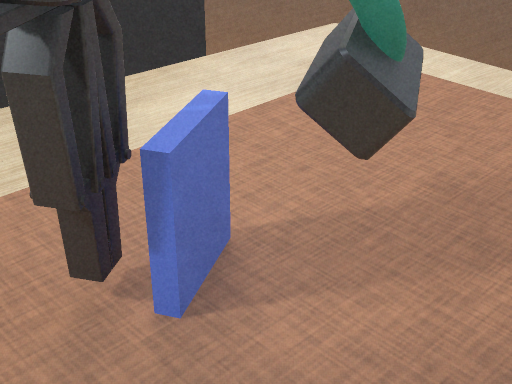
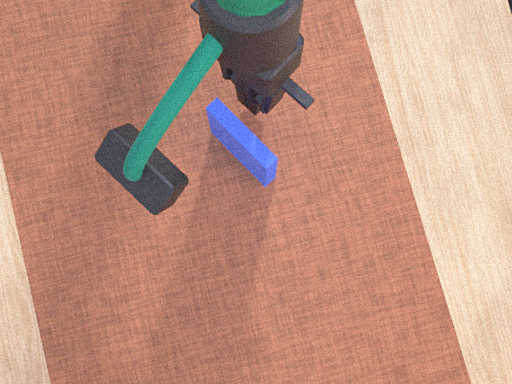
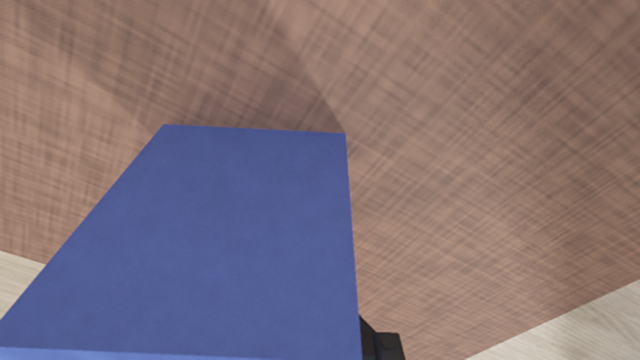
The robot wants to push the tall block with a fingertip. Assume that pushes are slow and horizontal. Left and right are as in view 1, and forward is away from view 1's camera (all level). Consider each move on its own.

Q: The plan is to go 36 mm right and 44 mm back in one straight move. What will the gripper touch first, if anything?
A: The tall block

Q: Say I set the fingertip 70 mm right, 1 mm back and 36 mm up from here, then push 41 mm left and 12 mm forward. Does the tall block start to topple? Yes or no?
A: Yes

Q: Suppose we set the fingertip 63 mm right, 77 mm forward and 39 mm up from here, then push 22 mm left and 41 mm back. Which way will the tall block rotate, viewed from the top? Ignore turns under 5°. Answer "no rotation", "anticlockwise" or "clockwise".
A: anticlockwise

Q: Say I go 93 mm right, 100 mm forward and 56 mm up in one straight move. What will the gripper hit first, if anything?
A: The tall block

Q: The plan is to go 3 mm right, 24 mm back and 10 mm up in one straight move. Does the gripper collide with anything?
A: No

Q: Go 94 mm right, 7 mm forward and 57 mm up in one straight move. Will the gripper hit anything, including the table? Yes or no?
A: Yes
